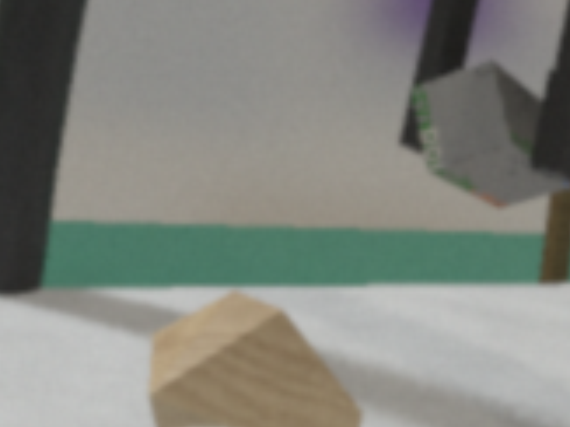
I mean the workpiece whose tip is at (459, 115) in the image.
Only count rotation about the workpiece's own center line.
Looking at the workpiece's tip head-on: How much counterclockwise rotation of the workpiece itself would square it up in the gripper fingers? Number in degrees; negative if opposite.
-26.2

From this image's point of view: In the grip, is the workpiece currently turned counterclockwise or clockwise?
Counterclockwise
